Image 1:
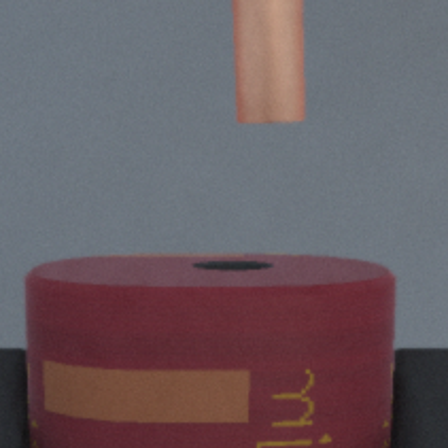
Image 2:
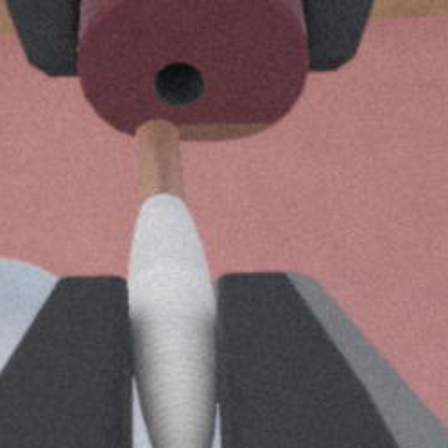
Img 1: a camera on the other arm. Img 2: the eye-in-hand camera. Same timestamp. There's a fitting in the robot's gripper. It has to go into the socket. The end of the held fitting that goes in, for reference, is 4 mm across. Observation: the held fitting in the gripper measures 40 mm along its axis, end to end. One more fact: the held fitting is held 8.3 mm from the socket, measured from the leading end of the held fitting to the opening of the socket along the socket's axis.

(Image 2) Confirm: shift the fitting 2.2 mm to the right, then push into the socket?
No. Tilt the fitting's back end 2 degrees to the left, pivoting on its tip. Then make that move, and push it straight in.
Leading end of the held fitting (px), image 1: (270, 121)
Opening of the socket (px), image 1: (232, 265)
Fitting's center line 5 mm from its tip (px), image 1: (268, 31)
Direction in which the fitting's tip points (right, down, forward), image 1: [0.04, 0.96, 0.27]
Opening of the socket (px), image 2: (179, 84)
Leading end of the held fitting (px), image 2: (157, 137)
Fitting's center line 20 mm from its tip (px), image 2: (169, 284)
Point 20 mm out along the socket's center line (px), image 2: (184, 217)
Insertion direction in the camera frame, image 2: [-0.03, -0.75, 0.67]
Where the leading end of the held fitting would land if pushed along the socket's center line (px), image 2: (156, 85)
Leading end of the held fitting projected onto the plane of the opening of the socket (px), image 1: (269, 265)
